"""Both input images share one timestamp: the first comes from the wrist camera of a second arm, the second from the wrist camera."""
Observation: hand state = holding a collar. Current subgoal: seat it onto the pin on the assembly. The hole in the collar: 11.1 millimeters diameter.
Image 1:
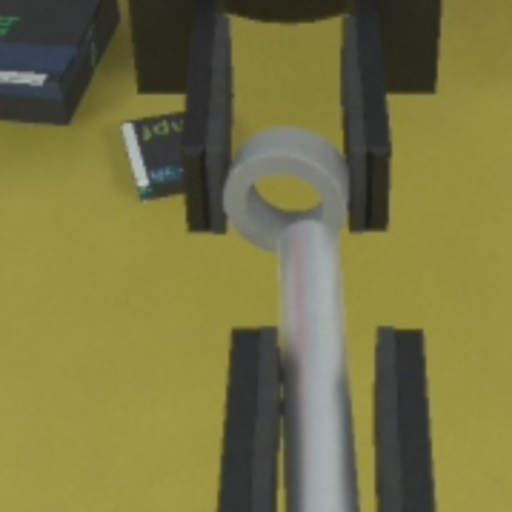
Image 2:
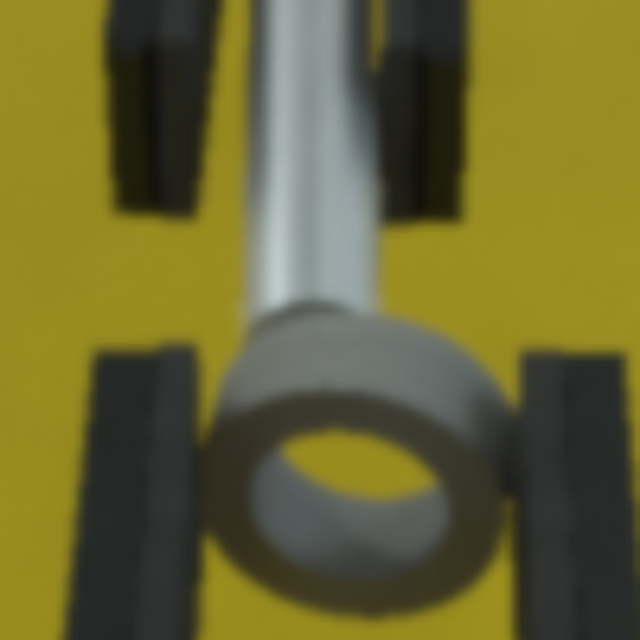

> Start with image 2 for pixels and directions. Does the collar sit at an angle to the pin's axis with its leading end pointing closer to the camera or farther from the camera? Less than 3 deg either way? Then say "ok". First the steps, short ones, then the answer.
If it were straight, the collar would be seen about 42° from end-on
It's seen about 43° from end-on
Its rear end leans 43 - 42 = 1° farther from the camera, so its leading end points closer to the camera
Answer: ok
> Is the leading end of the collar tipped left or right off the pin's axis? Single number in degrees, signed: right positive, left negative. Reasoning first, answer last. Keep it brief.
Leading end at (367, 427)
10 mm back along its center line: (339, 548)
If it were straight, that would be at (369, 549)
The difference has a component of 29.9 px left
At about 18.34 px/mm, that's 29.9 / 18.34 = 1.6 mm
Its rear end leans asin(1.6 / 10) = 9° that way, so its leading end points right
Answer: 9
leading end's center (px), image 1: (284, 206)
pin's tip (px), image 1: (308, 245)
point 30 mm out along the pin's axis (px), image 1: (301, 124)
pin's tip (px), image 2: (312, 354)
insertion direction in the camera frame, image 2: [-0.02, -0.68, 0.73]
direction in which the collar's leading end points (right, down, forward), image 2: [0.14, -0.68, 0.72]
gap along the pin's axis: 7.6 mm
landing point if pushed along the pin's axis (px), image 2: (365, 341)
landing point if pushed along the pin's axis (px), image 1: (285, 239)
